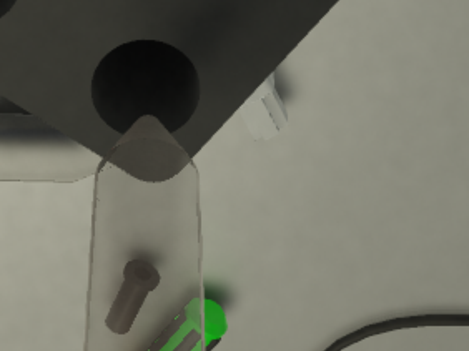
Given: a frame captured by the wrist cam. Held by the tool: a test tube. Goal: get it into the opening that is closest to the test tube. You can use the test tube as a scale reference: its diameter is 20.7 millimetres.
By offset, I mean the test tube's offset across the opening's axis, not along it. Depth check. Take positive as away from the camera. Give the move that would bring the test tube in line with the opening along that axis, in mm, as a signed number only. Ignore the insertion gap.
+0.7

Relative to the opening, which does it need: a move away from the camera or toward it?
away

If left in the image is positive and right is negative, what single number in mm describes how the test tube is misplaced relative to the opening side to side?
-0.6 mm

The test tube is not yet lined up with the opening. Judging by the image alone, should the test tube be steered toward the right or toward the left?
Toward the left
